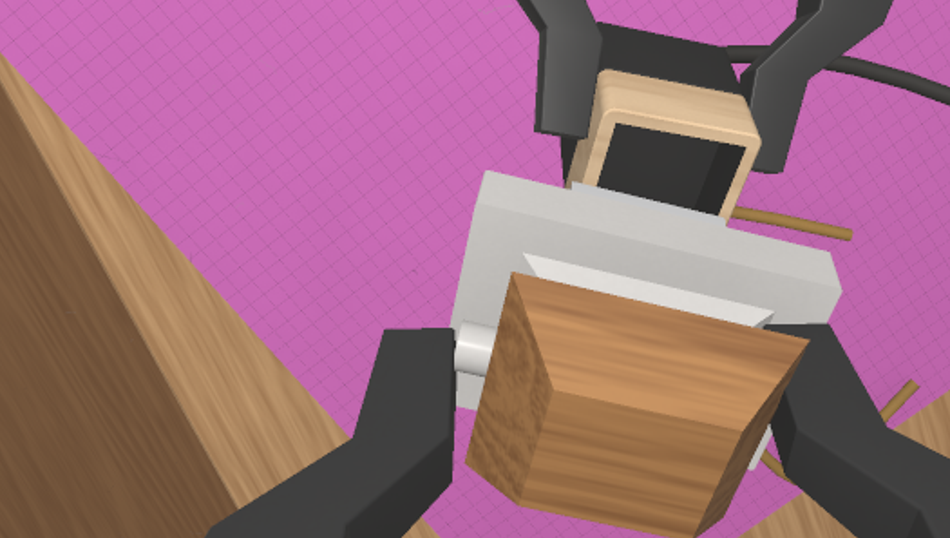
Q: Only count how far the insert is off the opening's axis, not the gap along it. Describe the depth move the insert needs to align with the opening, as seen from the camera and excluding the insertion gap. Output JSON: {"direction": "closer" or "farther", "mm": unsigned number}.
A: {"direction": "farther", "mm": 11}
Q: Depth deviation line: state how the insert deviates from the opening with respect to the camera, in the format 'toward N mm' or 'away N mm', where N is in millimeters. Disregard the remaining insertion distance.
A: toward 11 mm
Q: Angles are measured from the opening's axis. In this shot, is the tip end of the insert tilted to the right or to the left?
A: It's tilted to the right.
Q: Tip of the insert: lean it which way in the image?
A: Left
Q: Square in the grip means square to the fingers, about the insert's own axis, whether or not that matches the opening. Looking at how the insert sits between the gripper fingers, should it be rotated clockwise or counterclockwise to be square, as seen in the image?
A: Counterclockwise
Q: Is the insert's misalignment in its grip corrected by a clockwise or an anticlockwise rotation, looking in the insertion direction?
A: Anticlockwise
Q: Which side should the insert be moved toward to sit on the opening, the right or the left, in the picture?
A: right
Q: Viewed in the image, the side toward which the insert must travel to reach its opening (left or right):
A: Right
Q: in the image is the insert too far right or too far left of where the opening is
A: too far left
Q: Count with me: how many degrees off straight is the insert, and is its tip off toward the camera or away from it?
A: 7 degrees, away from the camera.
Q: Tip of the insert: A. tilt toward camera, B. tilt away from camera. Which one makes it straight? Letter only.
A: A
